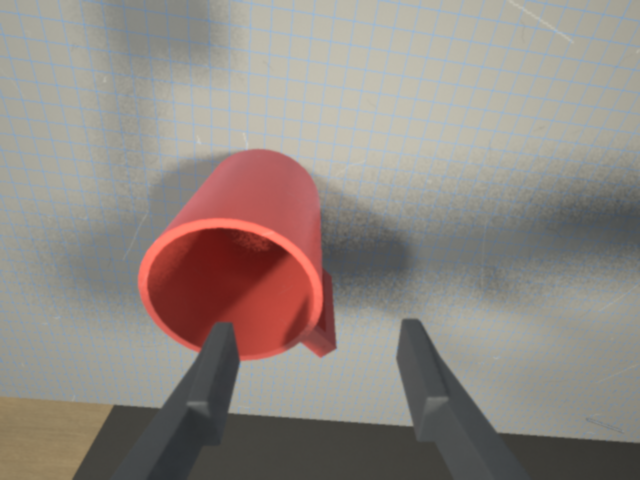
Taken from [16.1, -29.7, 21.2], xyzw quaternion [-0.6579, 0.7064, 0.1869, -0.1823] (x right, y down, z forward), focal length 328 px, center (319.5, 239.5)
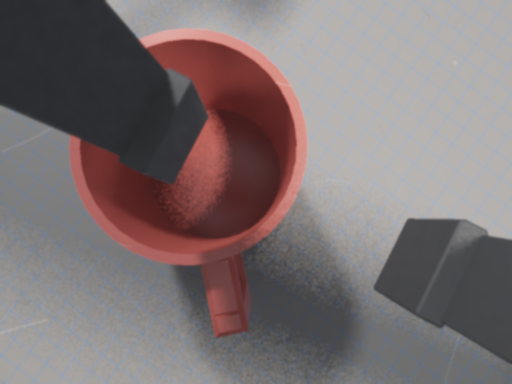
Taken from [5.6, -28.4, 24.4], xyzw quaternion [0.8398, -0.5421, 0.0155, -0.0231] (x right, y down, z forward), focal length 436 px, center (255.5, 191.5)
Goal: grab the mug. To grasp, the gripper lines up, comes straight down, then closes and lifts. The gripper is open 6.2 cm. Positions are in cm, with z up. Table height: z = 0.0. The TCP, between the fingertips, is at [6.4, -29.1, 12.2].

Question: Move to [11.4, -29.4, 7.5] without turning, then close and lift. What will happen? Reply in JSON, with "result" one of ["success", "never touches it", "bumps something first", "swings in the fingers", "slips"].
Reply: {"result": "bumps something first"}
